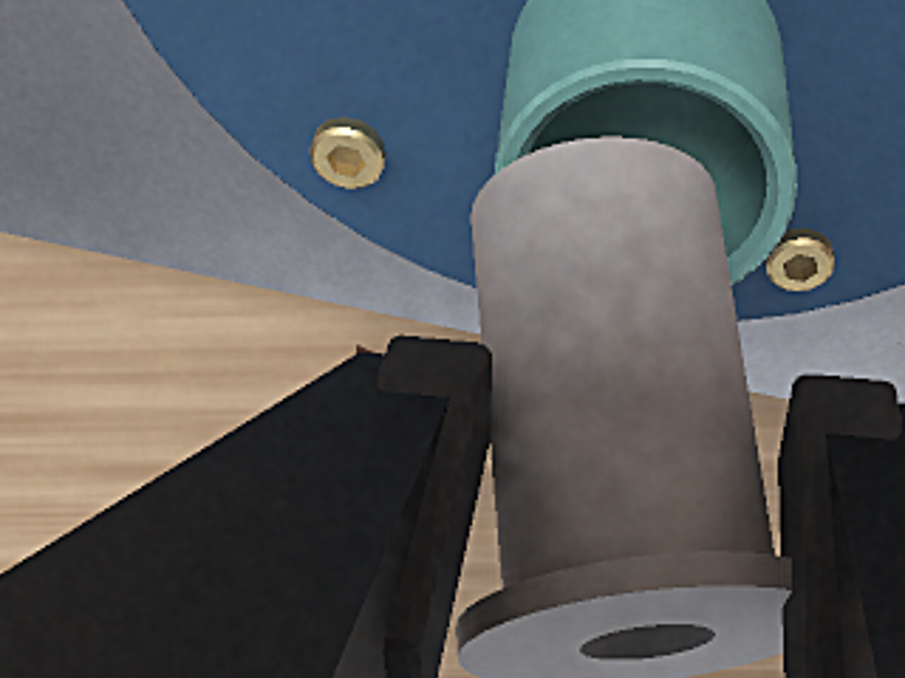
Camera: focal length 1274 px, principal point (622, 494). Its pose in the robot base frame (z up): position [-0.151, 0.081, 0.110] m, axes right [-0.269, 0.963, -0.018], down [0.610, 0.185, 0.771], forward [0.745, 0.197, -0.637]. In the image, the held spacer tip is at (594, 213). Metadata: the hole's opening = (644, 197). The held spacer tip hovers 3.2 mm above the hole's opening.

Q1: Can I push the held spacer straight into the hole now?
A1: No. Swing the held spacer's back end 8 degrees left and 19 degrees toward the camera, pivoting on its tip. Move the held spacer 3.6 mm right and 1.0 mm away from the camera. Then slide it straight in.

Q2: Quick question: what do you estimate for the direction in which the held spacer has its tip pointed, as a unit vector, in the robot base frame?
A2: [-0.28, -0.21, -0.94]

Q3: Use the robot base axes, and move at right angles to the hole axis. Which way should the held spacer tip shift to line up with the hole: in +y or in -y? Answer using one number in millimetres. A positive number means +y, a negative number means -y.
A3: +3.7

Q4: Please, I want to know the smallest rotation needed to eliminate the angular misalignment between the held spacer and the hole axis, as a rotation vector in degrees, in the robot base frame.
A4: [12, -16, 0]

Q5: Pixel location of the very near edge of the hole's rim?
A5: (649, 90)

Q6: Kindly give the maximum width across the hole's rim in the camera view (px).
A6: 245

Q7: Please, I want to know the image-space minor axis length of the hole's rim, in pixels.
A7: 199

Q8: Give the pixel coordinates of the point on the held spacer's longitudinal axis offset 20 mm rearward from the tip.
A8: (626, 472)

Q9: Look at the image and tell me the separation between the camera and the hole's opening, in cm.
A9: 9.6 cm

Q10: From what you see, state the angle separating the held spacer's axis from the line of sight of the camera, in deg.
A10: 57

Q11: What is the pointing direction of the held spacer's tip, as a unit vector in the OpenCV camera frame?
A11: [-0.11, -0.93, 0.35]

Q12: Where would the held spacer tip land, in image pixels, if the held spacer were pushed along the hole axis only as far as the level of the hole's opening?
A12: (595, 185)

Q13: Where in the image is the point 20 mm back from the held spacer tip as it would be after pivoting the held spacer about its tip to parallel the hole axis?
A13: (584, 419)
